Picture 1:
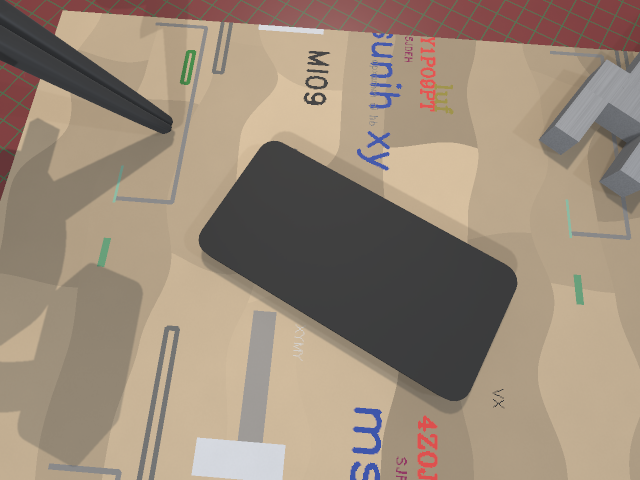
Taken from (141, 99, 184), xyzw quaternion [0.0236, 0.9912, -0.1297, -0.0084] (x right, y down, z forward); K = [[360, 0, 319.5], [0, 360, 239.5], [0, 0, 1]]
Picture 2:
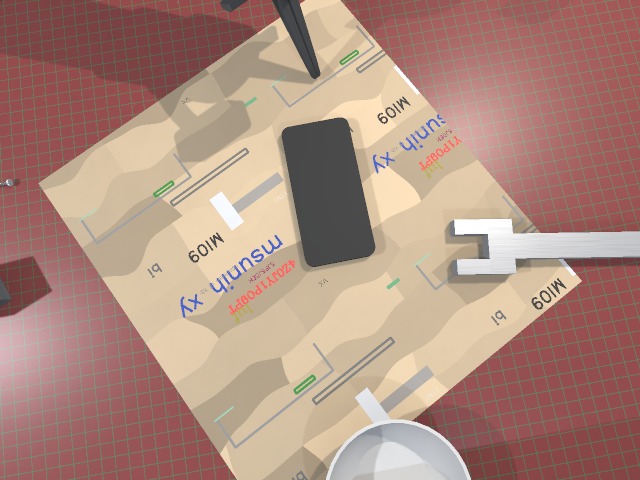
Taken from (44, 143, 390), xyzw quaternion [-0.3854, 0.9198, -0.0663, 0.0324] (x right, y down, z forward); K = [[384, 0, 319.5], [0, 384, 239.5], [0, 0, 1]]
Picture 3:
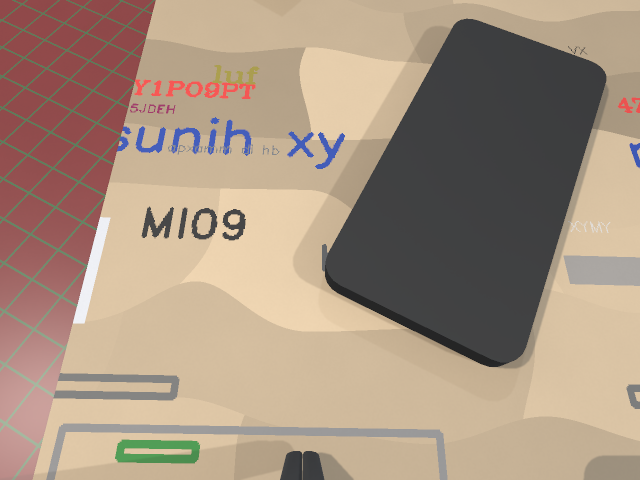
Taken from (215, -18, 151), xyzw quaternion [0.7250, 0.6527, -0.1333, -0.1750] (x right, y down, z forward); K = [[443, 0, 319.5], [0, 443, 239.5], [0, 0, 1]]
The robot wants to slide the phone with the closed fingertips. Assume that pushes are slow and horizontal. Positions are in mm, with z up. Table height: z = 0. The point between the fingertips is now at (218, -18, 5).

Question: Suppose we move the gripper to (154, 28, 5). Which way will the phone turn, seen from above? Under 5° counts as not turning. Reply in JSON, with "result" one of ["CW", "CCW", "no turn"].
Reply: {"result": "no turn"}

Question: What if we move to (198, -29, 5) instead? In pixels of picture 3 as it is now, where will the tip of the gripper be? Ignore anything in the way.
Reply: (261, 393)

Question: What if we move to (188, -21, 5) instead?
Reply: (284, 359)

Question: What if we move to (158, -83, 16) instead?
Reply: (81, 276)

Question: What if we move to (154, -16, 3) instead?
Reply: (291, 262)
